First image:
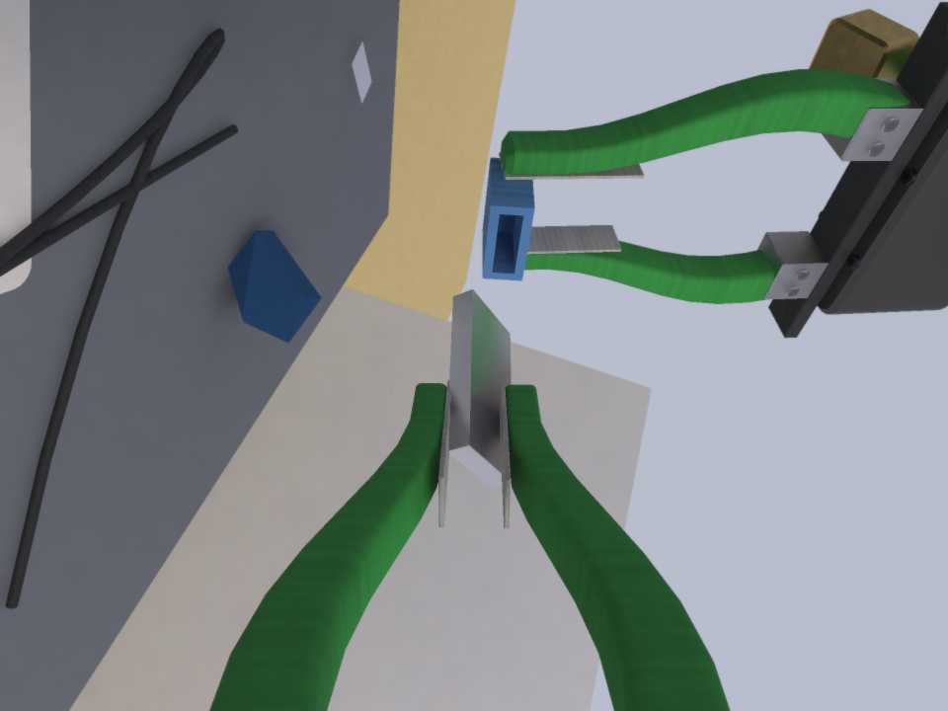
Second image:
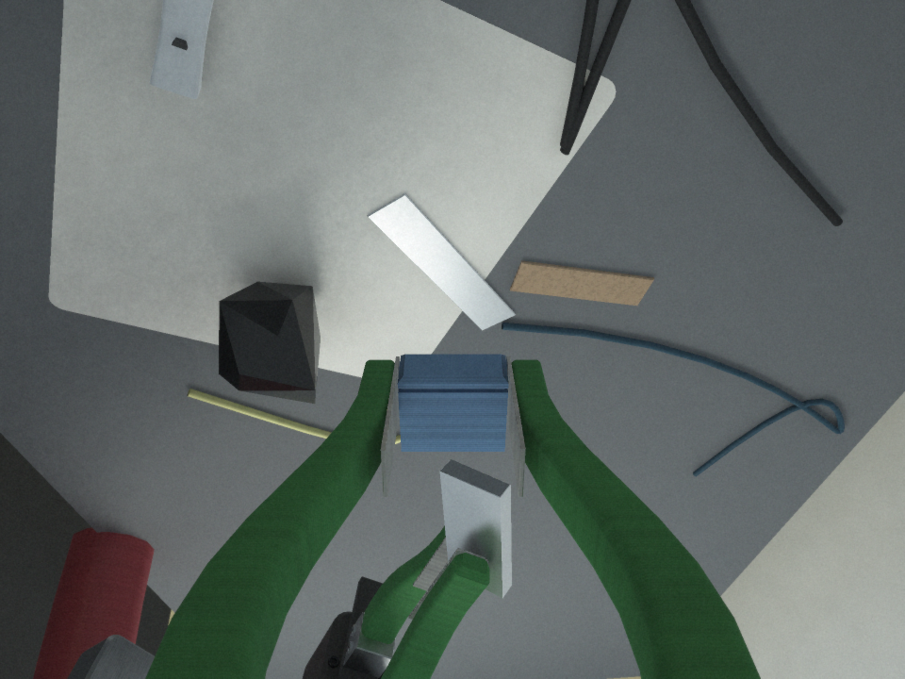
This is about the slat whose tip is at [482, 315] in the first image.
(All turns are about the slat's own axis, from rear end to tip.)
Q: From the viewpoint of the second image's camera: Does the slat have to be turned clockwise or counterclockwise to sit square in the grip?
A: Counterclockwise

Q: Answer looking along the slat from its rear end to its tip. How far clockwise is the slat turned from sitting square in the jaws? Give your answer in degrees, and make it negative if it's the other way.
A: -30

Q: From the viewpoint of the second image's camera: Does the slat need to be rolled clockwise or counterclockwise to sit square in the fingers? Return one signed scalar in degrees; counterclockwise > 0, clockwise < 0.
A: 30
